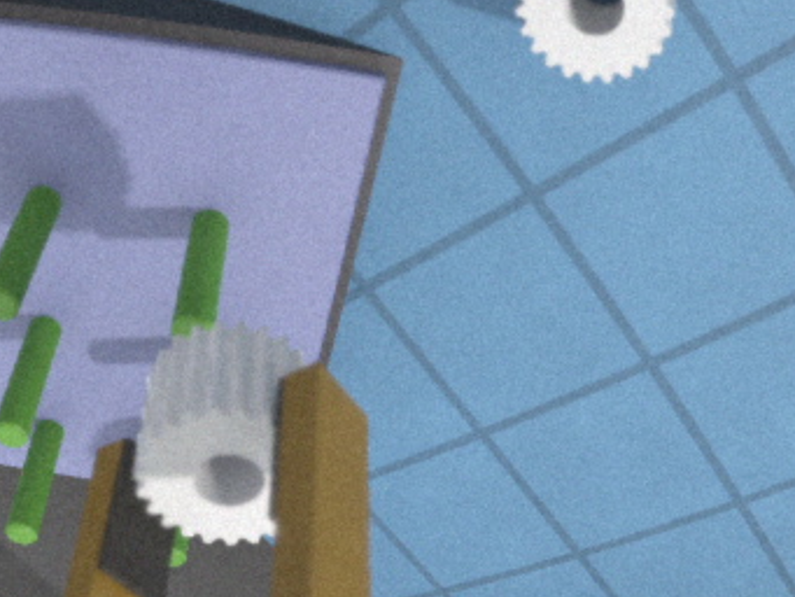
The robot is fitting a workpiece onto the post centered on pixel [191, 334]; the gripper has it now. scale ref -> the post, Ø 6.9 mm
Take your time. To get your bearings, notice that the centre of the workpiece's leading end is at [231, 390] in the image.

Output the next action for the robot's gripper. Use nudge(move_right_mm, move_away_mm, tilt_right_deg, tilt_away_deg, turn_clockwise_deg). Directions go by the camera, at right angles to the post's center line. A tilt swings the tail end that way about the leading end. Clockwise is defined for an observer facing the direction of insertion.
nudge(-6.6, 10.1, -2, 7, 0)
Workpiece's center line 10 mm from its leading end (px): [229, 440]
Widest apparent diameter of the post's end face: 37 px
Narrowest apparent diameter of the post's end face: 27 px
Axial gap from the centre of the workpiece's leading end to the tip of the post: 21.0 mm
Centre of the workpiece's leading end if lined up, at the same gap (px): [176, 434]
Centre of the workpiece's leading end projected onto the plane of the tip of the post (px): [241, 290]
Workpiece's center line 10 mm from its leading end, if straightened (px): [225, 447]
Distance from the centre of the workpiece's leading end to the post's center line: 12.1 mm
